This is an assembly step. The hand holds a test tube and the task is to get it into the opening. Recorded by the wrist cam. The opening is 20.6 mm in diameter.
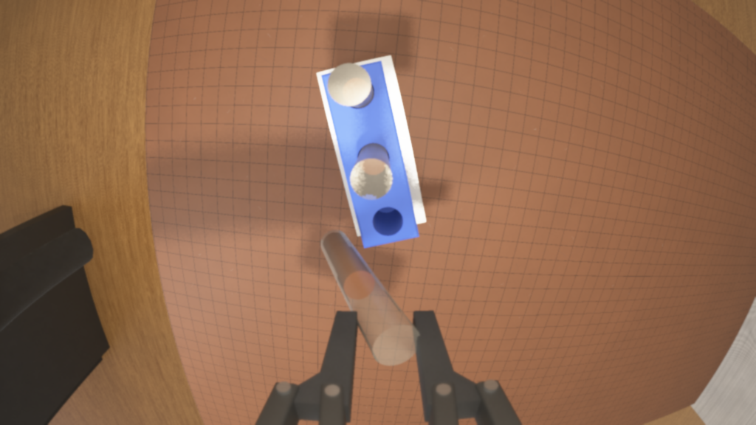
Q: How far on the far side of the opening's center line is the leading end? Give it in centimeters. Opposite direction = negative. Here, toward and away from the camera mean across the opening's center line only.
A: +1.88

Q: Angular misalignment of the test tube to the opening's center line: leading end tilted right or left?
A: Left

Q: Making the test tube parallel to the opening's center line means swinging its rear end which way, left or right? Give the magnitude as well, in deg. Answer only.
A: 18° left

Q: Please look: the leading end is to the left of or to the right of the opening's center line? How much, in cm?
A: 3.40 cm left

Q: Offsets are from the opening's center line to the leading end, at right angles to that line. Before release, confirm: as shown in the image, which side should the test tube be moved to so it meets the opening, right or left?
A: Right

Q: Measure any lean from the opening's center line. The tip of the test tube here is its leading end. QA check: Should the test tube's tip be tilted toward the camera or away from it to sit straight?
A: The tip should be tilted 5° toward the camera.
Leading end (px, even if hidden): (334, 242)
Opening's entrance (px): (387, 221)
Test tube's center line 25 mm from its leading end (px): (342, 256)
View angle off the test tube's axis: 22°
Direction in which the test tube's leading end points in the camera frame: [-0.31, -0.24, 0.92]
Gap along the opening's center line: 0.43 cm
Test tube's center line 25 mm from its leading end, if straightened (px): (329, 258)
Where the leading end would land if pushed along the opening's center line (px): (334, 240)
